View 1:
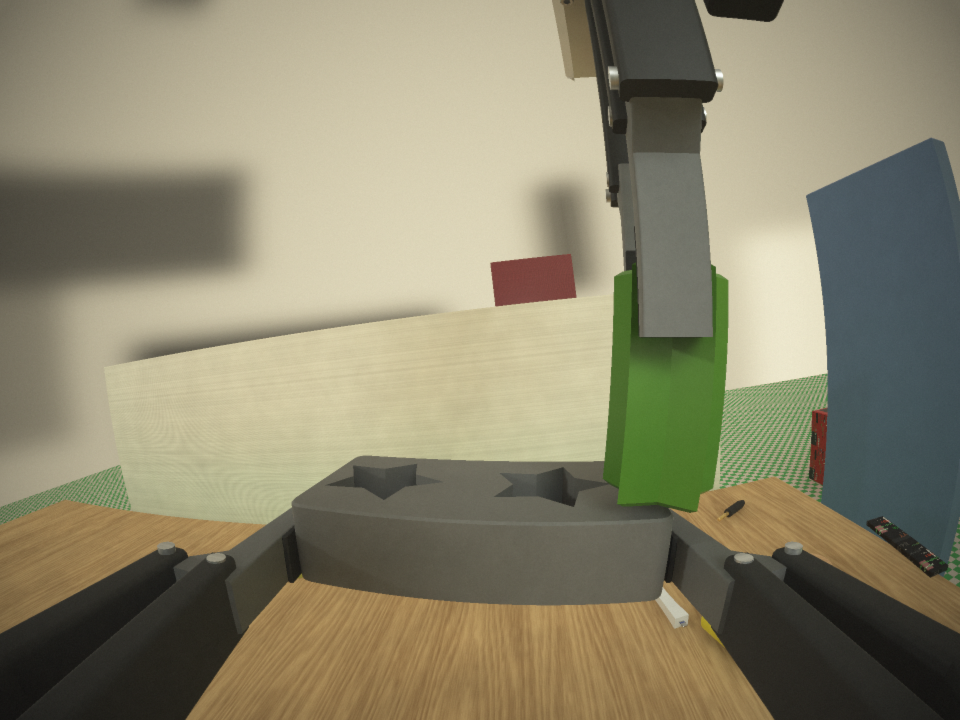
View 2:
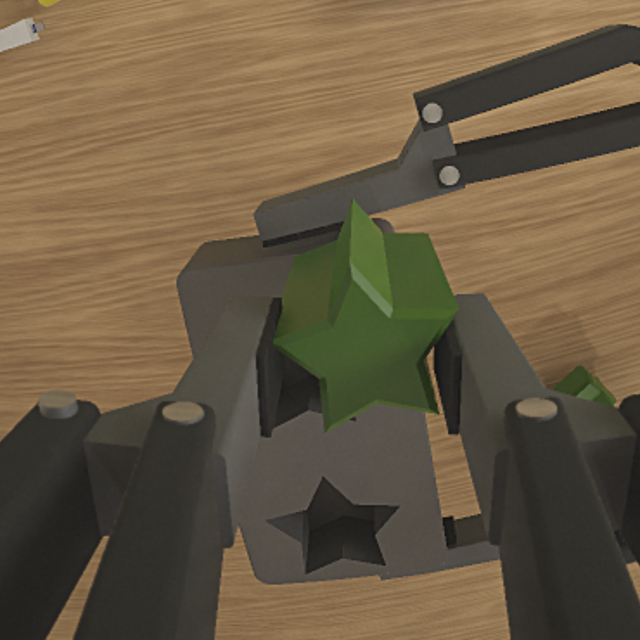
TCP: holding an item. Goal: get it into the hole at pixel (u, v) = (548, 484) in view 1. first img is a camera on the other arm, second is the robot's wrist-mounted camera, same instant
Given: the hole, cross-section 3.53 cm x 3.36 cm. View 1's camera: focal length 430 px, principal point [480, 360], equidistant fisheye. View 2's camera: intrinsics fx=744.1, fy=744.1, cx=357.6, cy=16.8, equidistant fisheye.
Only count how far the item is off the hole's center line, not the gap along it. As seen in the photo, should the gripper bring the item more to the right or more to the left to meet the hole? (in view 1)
It should bring it more to the left.
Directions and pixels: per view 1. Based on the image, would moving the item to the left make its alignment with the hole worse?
No
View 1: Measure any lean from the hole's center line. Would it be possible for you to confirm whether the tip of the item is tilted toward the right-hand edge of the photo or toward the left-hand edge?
It is tilted toward the left-hand edge.
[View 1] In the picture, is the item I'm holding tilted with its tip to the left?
Yes
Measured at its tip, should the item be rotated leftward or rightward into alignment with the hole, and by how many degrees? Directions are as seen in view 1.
Rightward, 2°
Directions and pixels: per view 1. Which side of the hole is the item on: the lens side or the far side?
the lens side
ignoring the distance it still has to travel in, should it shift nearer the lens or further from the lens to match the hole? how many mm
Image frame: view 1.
further from the lens, 14.7 mm
